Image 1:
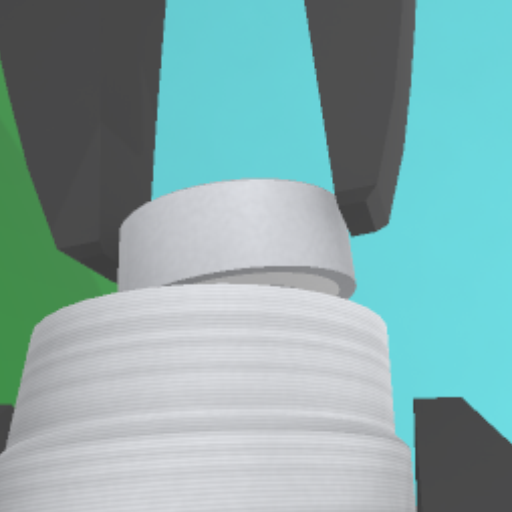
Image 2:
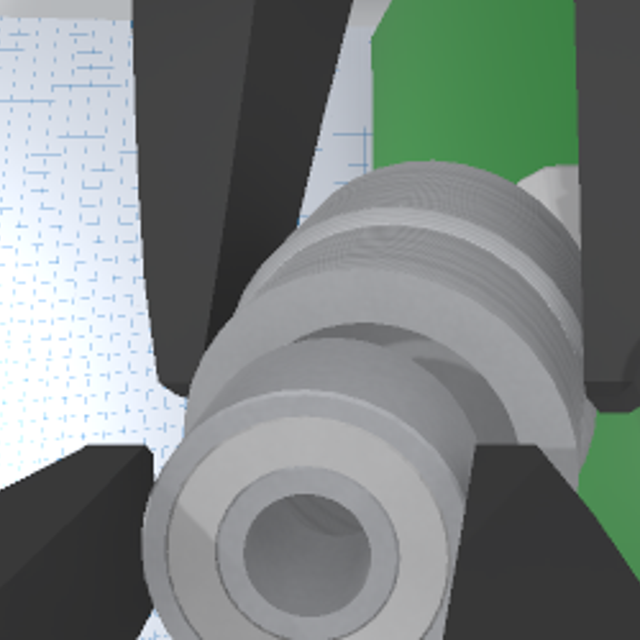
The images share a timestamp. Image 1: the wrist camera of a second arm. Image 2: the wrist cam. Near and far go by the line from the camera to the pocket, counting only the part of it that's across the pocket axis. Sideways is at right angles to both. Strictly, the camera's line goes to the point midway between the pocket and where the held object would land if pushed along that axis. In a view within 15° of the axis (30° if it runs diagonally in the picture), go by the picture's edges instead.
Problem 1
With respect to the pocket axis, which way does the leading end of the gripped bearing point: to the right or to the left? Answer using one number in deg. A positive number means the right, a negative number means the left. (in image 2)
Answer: -3
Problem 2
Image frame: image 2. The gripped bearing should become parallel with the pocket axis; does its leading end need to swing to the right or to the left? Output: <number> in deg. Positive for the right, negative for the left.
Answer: +3
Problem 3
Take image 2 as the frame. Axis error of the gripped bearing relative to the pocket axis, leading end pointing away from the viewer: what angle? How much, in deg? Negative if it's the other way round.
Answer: +6
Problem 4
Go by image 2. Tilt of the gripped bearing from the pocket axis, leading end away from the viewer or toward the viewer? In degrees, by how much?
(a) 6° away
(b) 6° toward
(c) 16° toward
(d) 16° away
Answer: a
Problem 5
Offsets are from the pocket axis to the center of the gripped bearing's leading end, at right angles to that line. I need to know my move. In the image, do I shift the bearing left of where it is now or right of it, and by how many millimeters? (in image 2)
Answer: Right of it, 2.6 mm
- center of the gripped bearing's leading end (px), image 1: (240, 305)
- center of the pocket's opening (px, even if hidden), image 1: (217, 343)
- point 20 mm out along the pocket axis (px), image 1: (227, 188)
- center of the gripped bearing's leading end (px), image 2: (336, 482)
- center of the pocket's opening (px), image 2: (375, 460)
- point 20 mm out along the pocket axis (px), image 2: (303, 630)
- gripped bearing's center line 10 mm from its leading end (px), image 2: (307, 554)
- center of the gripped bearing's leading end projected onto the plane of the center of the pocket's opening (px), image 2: (348, 455)
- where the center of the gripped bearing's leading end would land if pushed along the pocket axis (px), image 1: (239, 339)
